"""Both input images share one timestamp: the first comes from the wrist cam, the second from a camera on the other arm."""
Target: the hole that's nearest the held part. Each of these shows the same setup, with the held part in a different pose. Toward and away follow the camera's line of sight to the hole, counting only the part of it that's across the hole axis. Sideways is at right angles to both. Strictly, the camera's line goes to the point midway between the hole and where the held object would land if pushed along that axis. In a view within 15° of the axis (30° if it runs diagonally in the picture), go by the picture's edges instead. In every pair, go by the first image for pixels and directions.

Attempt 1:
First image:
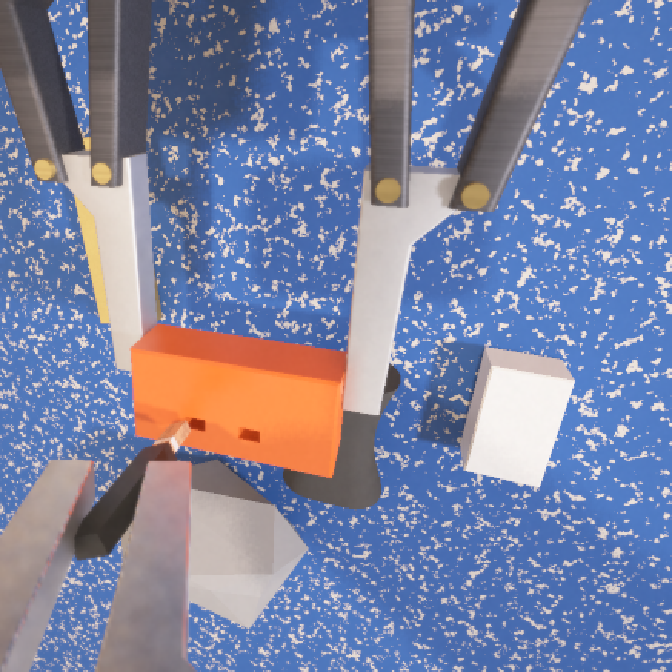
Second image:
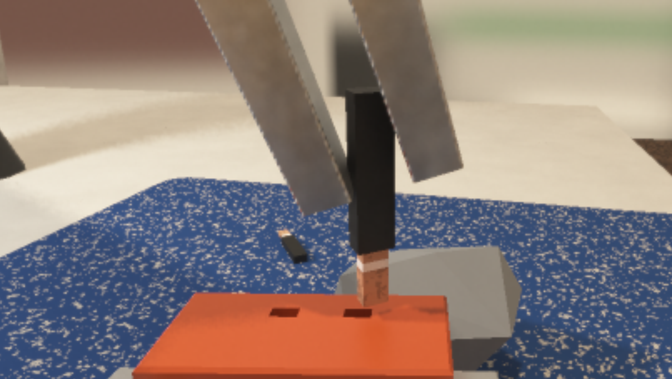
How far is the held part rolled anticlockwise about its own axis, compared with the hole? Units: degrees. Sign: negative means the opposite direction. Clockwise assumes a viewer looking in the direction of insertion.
27
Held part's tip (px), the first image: (180, 427)

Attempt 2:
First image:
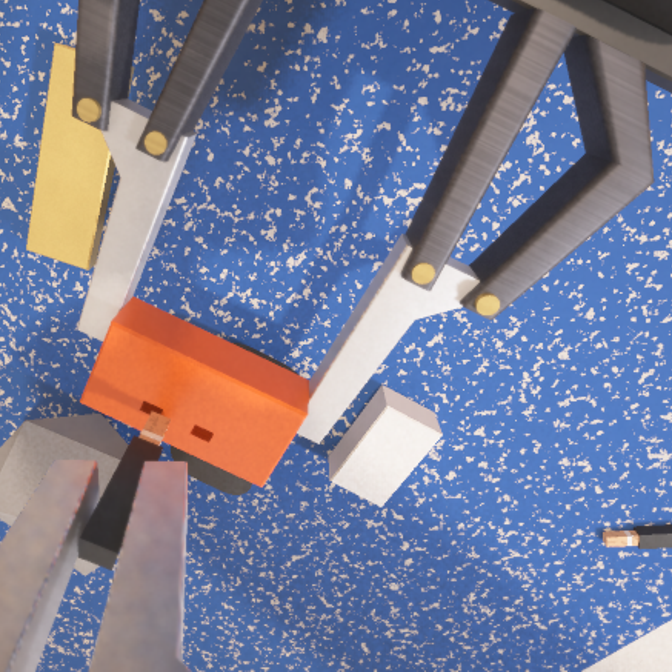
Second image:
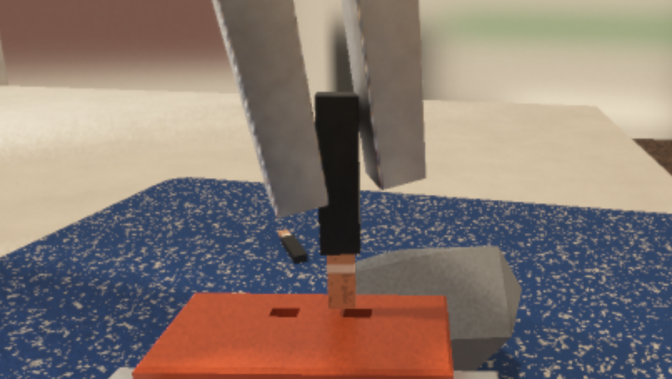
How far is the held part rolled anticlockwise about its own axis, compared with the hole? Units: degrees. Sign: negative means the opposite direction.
4
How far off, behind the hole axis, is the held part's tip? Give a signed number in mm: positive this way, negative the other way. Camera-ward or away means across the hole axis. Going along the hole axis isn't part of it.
0.4
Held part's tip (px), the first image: (159, 419)

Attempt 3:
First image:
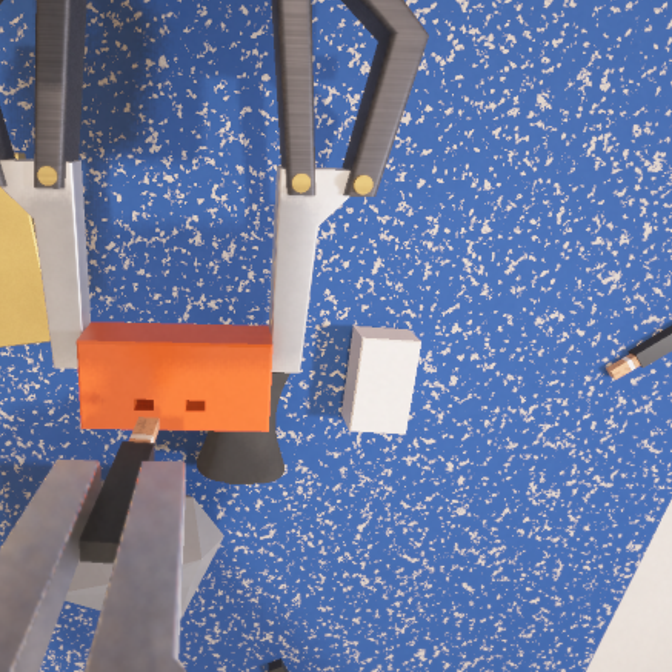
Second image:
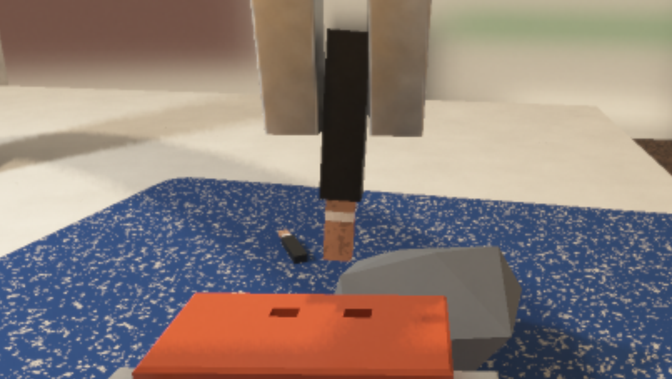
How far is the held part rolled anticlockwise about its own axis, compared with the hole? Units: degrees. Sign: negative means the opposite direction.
0
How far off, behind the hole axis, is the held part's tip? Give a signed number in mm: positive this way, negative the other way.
-2.4
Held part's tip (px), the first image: (149, 422)

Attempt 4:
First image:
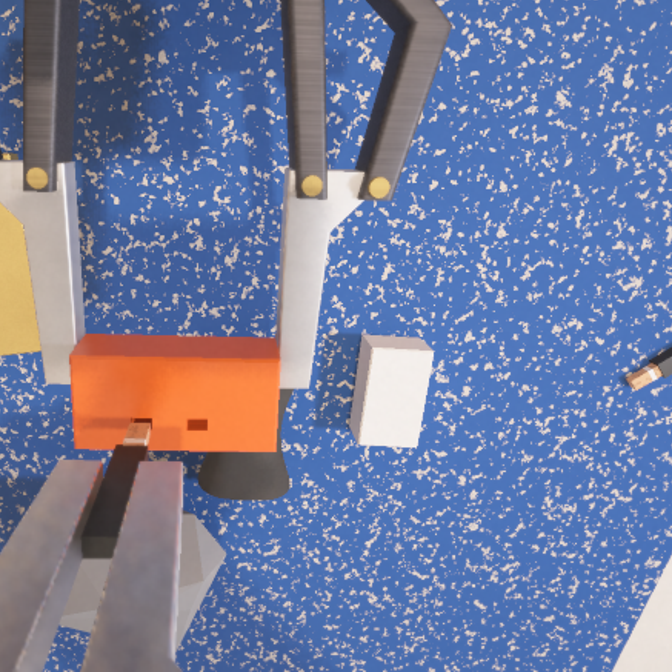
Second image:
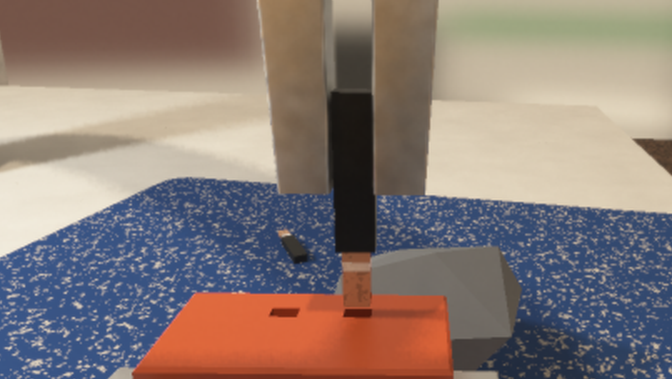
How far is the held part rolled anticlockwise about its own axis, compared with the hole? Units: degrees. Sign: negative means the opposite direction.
0
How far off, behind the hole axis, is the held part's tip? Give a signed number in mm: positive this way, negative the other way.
0.0
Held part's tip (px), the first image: (140, 428)

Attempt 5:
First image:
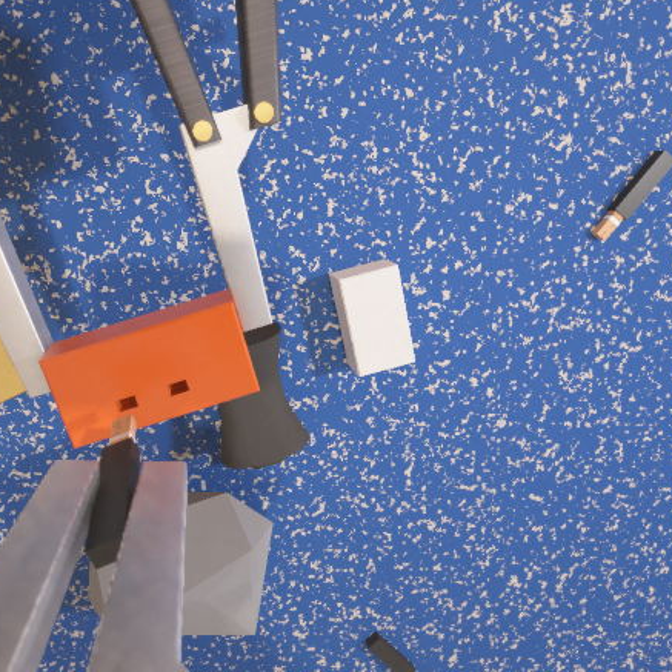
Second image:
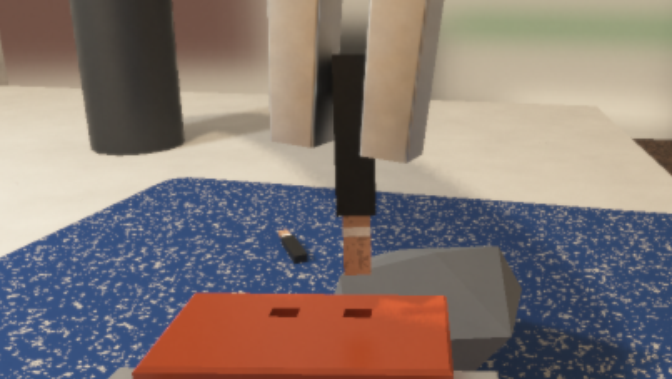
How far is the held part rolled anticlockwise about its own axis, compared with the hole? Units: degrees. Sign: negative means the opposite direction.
4
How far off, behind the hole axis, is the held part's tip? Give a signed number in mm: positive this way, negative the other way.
1.0
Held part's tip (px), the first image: (124, 421)
